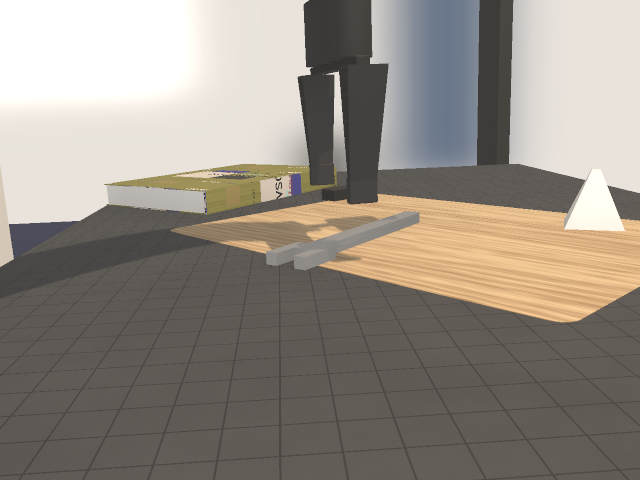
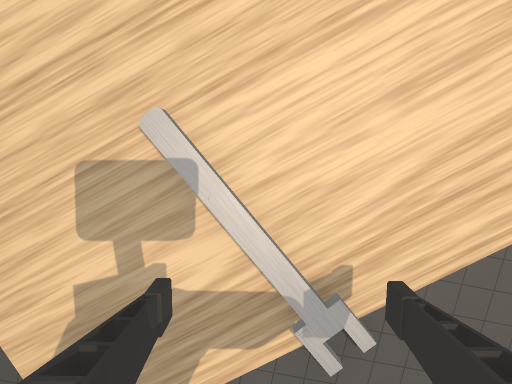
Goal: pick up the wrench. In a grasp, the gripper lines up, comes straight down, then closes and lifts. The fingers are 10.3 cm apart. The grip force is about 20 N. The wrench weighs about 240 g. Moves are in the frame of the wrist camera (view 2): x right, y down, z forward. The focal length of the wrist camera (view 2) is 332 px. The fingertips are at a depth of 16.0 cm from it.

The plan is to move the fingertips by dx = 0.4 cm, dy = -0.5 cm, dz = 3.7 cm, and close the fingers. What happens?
It's held firmly, and lifts cleanly.

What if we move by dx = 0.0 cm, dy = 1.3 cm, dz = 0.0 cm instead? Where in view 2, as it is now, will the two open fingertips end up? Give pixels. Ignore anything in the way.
(172, 323) and (385, 326)
